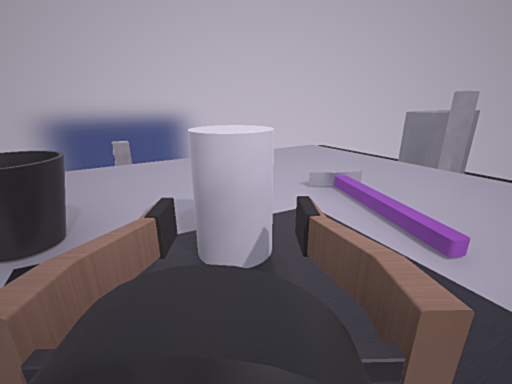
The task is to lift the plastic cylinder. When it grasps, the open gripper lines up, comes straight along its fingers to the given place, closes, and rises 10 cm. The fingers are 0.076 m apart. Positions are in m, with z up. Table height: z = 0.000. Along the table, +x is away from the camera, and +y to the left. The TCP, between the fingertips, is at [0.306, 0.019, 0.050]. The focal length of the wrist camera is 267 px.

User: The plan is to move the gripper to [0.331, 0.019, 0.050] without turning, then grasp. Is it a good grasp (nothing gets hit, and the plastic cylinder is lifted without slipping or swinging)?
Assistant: No.

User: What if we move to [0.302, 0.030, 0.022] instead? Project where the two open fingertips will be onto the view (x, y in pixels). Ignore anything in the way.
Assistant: [161, 258] and [277, 257]

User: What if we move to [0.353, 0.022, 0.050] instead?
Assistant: [188, 192] and [283, 191]

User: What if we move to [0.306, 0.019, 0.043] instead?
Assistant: [177, 226] and [295, 224]

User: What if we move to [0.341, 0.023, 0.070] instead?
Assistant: [181, 171] and [284, 170]
